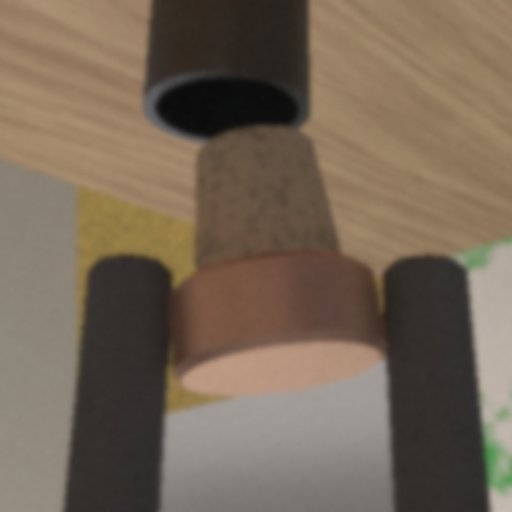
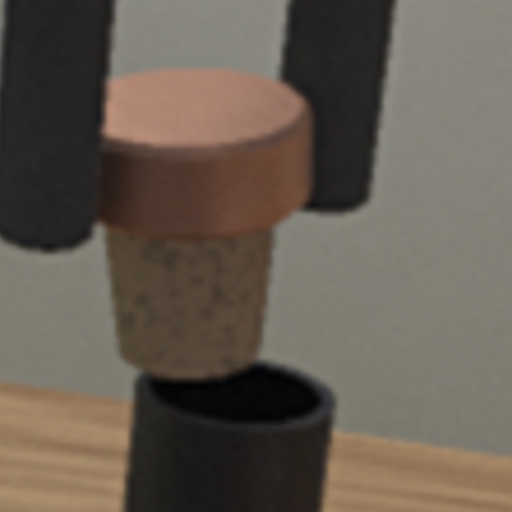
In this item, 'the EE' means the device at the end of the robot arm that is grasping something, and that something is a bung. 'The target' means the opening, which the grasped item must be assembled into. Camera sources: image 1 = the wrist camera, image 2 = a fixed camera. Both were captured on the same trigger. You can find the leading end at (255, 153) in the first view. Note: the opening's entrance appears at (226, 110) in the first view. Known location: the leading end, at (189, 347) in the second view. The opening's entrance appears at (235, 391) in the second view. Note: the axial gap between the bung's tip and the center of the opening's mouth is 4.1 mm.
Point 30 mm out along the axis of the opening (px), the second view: (265, 128)
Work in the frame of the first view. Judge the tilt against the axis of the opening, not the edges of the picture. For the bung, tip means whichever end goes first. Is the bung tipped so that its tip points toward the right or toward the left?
Its tip points toward the left.
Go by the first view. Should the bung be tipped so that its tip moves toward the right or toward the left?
Its tip should move toward the right.
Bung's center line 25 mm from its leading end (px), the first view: (278, 344)
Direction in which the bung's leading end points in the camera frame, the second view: [0.05, 0.89, 0.45]
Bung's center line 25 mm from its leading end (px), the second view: (189, 133)
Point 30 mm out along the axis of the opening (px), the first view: (219, 345)
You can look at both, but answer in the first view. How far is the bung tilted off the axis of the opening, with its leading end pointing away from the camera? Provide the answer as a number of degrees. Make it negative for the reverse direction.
+1
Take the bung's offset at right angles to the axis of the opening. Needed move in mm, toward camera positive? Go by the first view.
4.1 mm
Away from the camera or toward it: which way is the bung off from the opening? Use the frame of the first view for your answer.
away
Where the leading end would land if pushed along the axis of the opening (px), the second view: (185, 382)
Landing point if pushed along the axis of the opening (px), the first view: (255, 125)
